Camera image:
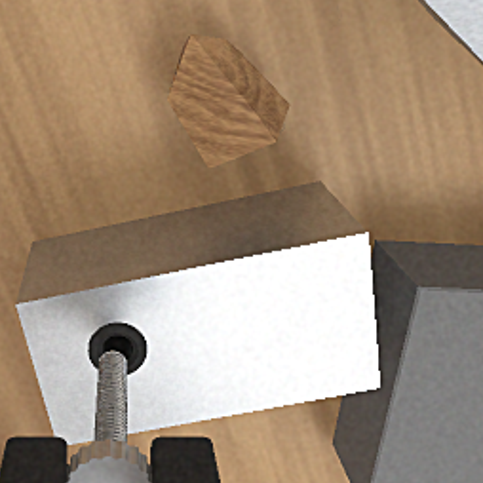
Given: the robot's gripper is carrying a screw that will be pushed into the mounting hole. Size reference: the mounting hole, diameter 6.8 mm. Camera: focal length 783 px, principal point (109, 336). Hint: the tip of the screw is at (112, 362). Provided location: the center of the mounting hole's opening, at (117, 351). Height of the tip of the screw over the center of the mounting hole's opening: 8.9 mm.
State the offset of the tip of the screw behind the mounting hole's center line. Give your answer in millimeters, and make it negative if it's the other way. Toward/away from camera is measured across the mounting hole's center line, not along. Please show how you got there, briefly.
Tip at (112, 362), mounting hole at (117, 351)
Gap along the axis ≈ 8.9 mm
Pushed straight in, it lands at (112, 343)
Its miss has a component of 8.4 px toward the viewer
Scale that way ≈ 4.09 px/mm
Offset = 8.4 / 4.09 = 2.1 mm
Final answer: -2.1

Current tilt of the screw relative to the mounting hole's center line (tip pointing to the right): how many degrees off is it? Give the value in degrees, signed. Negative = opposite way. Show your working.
Tip at (112, 362)
30 mm back along its center line: (110, 453)
If it were straight, that would be at (113, 443)
The difference has a component of 3.7 px to the left
At about 5.76 px/mm, that's 3.7 / 5.76 = 0.6 mm
Its rear end leans asin(0.6 / 30) = 1° that way, so its tip points to the right
Final answer: 1

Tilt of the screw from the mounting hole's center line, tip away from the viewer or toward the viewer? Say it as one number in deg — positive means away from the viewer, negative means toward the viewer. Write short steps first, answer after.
If it were straight, the screw would be seen about 28° from end-on
It's seen about 32° from end-on
Its rear end leans 32 - 28 = 4° away from the viewer, so its tip points toward the viewer
Final answer: -4

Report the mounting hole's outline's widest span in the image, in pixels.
31 px

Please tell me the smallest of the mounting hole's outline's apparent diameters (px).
27 px

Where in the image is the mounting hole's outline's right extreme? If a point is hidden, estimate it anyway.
(133, 351)

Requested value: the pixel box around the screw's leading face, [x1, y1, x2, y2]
[98, 350, 126, 374]

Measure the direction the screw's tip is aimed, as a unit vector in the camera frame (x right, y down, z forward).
[0.02, -0.50, 0.87]

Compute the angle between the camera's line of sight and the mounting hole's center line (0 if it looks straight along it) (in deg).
27°
